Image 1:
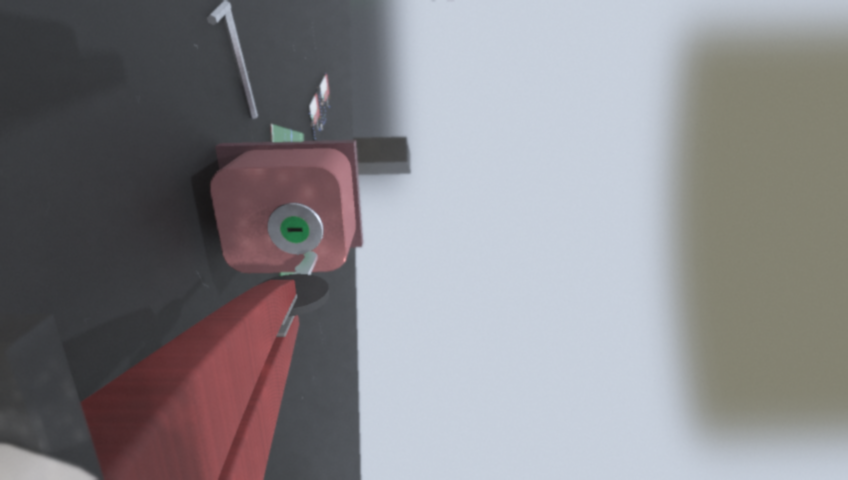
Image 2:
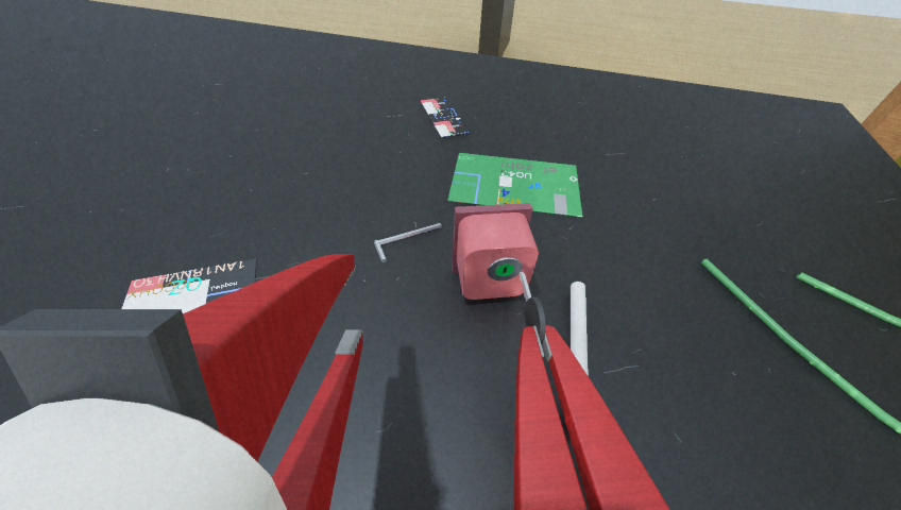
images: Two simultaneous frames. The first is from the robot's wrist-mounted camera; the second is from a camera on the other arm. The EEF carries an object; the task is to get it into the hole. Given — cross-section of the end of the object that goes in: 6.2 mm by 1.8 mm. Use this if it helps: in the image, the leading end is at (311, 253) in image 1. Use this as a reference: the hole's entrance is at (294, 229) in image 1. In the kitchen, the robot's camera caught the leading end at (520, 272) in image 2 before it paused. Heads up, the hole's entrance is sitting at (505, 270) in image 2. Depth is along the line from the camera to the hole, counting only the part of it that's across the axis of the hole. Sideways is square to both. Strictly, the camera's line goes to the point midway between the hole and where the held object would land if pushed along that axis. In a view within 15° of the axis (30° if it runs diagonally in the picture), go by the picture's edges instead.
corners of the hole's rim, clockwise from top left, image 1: (286, 227), (302, 227), (302, 231), (287, 232)
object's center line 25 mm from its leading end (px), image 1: (296, 281)
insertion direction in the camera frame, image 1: [0.00, -0.39, 0.92]
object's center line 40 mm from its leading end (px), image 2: (537, 330)
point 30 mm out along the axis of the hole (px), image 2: (515, 309)
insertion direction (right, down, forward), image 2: [-0.11, -0.75, 0.66]
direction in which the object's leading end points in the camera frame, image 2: [-0.10, -0.75, 0.66]
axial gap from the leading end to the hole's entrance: 9.0 mm
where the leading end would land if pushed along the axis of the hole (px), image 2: (517, 261)
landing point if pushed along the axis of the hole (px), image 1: (315, 244)

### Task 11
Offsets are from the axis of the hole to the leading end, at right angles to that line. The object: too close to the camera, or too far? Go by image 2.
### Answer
Too close

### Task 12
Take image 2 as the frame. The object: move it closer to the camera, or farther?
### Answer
Farther

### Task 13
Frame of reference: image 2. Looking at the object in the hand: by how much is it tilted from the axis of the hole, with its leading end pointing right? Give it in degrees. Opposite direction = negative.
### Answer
+1.0

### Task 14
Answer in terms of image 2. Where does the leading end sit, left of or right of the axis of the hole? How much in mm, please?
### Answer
right, 9.0 mm

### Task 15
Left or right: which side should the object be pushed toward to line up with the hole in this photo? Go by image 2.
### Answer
left
